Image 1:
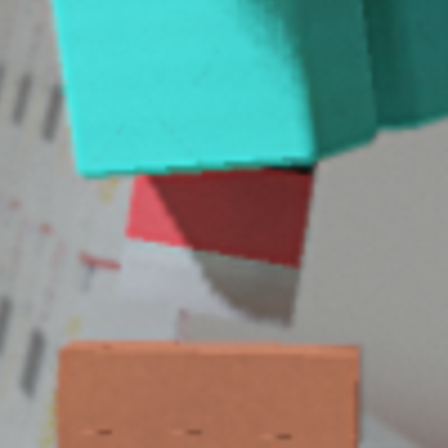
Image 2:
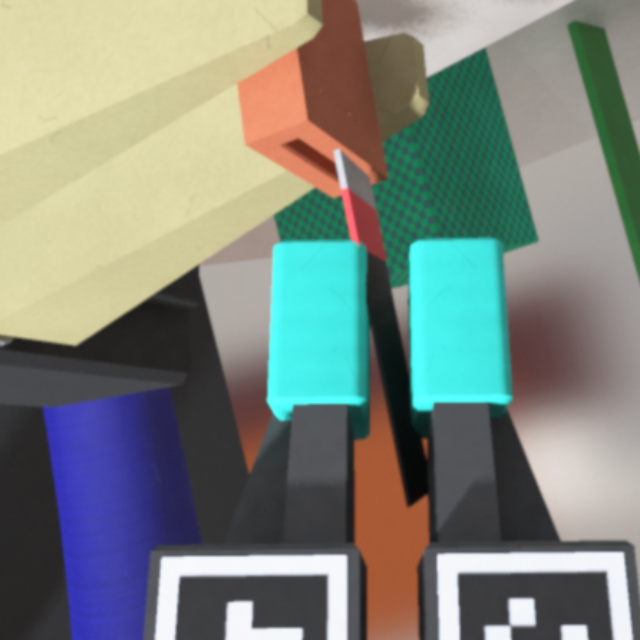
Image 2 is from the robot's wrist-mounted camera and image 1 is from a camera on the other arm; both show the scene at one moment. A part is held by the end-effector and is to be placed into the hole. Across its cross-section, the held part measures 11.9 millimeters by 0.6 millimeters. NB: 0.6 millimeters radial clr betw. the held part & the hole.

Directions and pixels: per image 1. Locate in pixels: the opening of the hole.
[211, 347]
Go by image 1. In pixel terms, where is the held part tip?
[203, 313]
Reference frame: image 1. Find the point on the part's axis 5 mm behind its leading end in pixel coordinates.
[214, 237]
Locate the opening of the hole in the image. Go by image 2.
[321, 163]
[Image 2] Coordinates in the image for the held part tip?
[352, 164]
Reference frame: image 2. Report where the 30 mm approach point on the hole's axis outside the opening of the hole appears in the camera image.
[364, 437]
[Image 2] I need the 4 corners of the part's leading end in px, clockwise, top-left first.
[333, 150], [339, 149], [369, 176], [364, 177]
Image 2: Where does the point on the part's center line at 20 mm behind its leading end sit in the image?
[390, 350]
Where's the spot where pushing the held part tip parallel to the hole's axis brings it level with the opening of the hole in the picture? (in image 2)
[349, 148]
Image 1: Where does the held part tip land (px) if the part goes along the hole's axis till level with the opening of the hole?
[202, 341]
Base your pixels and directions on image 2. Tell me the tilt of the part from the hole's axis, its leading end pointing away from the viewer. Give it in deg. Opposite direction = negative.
-8
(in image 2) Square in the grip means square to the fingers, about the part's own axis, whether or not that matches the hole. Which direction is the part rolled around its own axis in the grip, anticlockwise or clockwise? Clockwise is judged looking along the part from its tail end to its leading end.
anticlockwise
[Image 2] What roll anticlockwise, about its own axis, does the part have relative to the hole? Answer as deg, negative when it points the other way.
-11
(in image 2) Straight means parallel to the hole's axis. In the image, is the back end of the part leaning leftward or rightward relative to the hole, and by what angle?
Rightward, 2°
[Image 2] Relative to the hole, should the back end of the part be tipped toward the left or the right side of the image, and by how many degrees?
Toward the left side, 2 degrees
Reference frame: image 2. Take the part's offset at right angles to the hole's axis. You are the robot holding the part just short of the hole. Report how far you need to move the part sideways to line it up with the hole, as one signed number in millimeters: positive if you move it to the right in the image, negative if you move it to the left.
-3.2 mm
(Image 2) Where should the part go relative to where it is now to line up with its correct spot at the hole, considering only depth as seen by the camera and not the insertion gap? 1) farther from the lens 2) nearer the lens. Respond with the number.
1
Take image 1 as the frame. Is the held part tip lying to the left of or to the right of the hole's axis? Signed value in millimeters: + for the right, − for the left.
-0.6
